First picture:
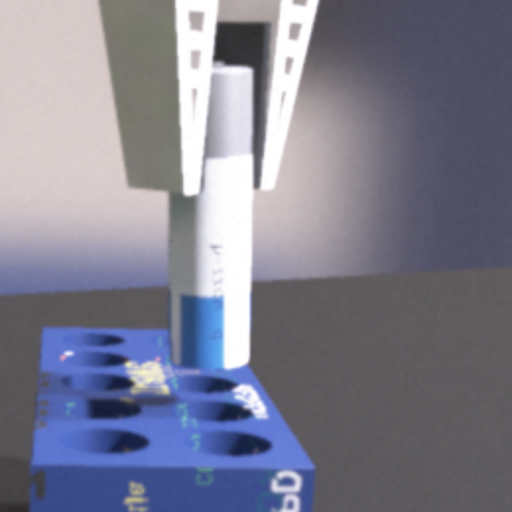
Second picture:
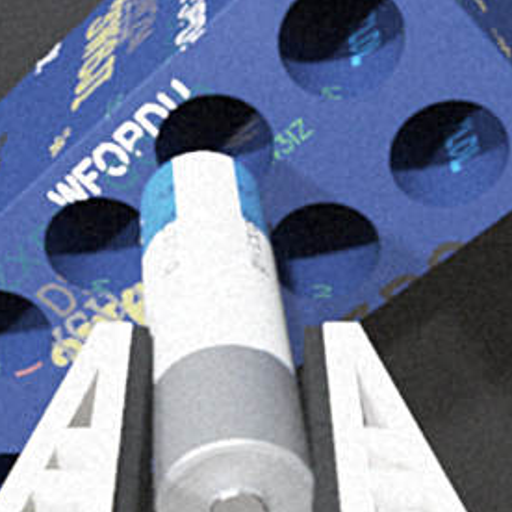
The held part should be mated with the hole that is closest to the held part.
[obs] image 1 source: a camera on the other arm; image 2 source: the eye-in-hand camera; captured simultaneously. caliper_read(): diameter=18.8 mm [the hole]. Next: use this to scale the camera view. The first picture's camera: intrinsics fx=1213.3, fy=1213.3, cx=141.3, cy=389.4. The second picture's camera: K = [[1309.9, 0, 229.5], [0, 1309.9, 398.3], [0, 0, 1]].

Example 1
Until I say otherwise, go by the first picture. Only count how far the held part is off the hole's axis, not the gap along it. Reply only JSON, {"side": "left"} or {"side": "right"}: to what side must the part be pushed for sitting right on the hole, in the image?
{"side": "right"}

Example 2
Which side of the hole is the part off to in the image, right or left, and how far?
Left, 1.7 mm

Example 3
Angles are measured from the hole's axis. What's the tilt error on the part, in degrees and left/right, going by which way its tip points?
3° right

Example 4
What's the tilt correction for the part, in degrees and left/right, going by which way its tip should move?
3° left

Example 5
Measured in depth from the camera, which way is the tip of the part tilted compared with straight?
Away from the camera

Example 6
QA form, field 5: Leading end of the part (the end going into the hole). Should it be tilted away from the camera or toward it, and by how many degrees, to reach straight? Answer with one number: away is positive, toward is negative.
-4°

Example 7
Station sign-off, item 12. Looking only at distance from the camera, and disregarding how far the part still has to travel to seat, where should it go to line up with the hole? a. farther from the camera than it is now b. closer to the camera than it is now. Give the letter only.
b
